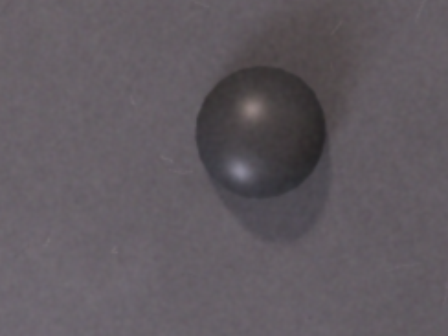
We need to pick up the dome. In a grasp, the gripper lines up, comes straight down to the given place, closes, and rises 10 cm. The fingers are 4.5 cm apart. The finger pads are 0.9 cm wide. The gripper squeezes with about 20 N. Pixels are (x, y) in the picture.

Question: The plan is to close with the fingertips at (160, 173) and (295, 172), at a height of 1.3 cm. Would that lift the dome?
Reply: No.
